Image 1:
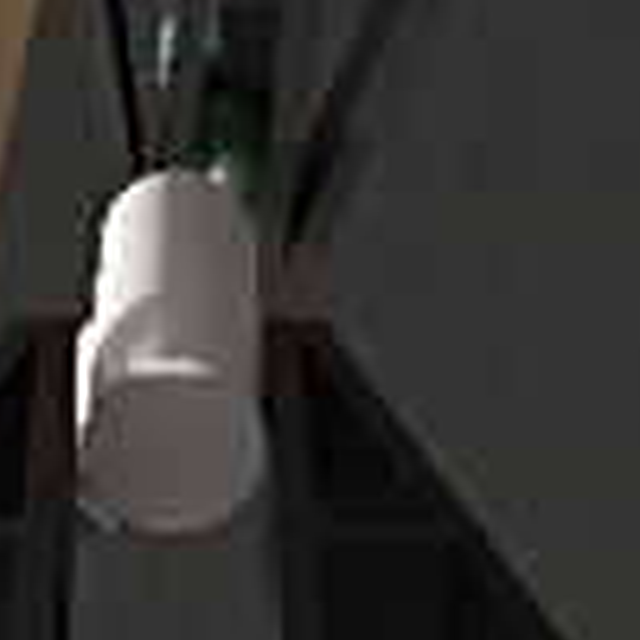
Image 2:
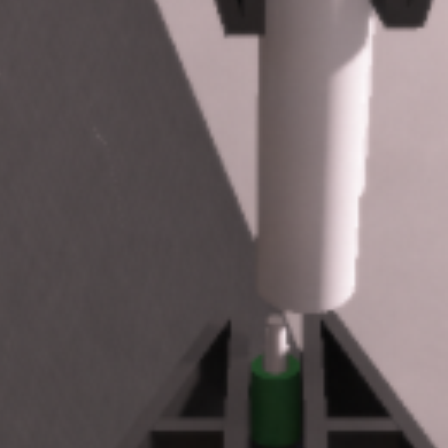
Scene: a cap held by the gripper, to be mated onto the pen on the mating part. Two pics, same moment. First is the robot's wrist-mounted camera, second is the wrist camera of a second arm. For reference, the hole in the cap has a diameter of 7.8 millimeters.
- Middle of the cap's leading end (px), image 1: [179, 240]
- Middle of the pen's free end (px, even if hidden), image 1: [225, 205]
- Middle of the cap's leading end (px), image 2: [304, 284]
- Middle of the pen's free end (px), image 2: [275, 320]
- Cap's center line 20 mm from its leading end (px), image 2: [309, 135]
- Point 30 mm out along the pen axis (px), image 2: [275, 76]
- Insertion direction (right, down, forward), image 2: [0.00, 0.83, 0.56]
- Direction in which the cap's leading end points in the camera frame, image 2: [-0.02, 0.76, 0.65]
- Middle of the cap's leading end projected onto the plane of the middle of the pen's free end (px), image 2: [304, 310]
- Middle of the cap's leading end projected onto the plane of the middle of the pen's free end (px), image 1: [179, 223]
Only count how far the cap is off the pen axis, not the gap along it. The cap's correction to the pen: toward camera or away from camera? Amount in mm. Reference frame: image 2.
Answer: Toward camera, 2 mm.
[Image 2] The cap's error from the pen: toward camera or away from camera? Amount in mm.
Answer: Away from camera, 2 mm.
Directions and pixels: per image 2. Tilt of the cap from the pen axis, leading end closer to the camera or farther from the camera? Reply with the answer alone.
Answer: Farther
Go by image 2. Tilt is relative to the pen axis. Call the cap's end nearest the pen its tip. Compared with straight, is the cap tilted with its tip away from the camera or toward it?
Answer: It's tilted with its tip away from the camera.
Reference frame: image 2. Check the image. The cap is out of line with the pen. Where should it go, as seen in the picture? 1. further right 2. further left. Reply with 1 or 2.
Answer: 2
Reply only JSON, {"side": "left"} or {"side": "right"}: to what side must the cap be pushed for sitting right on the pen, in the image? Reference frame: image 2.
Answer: {"side": "left"}
